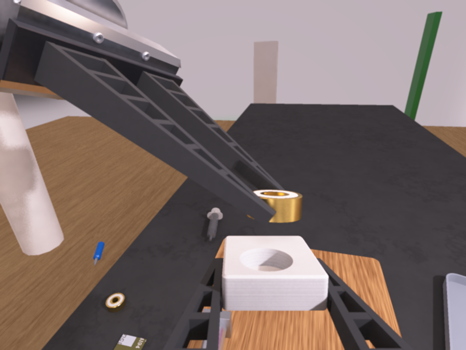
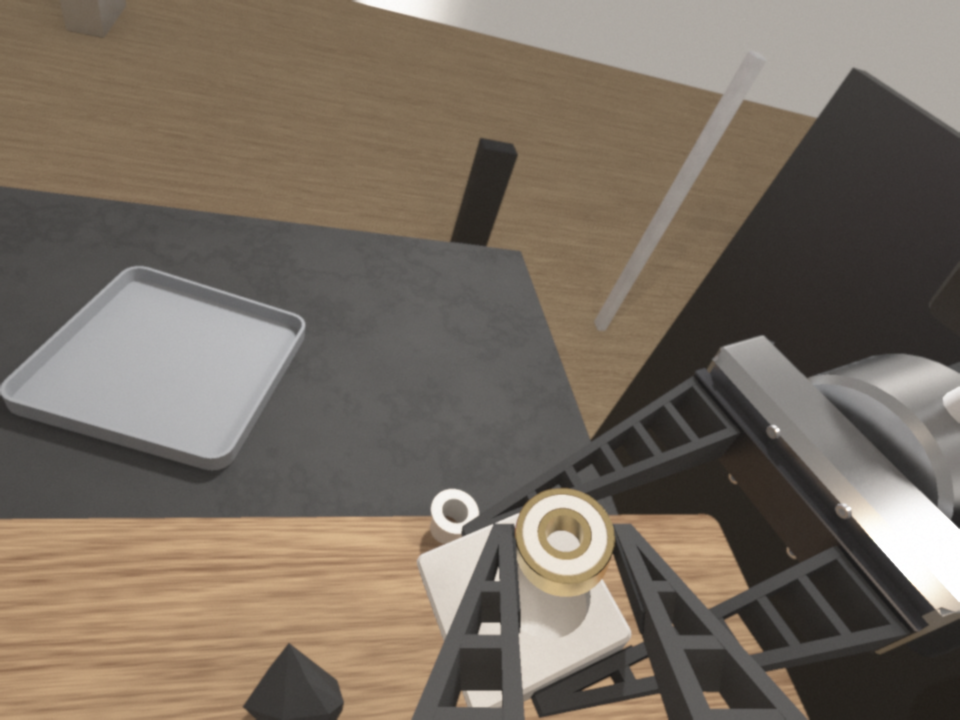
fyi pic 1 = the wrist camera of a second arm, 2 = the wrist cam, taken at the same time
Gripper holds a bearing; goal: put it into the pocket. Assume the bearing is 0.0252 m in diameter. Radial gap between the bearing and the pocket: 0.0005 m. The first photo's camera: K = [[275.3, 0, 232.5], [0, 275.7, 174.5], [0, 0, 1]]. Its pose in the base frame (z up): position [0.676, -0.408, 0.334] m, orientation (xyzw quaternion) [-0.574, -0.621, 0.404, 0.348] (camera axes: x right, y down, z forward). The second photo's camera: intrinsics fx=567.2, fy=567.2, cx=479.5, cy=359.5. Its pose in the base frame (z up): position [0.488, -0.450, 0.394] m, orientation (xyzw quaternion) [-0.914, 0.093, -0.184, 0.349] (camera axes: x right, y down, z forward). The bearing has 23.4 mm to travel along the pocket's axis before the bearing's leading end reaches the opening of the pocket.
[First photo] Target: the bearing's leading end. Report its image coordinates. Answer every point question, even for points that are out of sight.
[273, 215]
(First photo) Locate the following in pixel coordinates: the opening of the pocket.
[266, 258]
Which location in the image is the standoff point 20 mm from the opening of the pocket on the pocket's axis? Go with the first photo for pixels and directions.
[266, 219]
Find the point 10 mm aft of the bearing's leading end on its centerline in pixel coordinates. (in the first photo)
[274, 193]
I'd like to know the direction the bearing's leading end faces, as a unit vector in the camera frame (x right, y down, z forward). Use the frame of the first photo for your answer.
[-0.02, 0.99, 0.10]
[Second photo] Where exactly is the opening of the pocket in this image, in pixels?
[546, 591]
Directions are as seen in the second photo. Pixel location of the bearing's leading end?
[562, 548]
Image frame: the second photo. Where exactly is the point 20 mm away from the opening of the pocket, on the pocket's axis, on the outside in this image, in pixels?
[551, 568]
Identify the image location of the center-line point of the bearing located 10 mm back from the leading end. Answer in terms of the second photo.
[564, 533]
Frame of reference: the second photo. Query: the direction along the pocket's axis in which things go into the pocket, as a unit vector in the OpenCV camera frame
[0.02, 0.63, 0.78]
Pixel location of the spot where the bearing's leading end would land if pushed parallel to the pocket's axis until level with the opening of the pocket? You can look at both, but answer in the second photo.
[555, 576]
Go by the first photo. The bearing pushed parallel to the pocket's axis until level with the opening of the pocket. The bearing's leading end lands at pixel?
[272, 262]
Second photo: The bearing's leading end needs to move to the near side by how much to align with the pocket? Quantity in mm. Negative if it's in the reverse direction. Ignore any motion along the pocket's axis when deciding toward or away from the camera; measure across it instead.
4.9
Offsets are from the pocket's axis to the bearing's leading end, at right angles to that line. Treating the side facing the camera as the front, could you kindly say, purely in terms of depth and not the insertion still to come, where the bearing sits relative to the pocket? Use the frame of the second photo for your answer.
Behind it
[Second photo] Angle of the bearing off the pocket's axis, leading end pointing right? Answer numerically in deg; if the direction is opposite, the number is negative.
2.4
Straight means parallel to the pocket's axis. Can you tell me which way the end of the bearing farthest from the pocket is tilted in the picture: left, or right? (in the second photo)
Left
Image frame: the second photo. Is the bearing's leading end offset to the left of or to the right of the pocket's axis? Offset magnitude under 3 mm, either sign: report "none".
none
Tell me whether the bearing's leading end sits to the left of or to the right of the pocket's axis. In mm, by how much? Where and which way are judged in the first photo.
right, 3.2 mm
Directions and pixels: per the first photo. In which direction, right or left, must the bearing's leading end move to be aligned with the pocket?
left
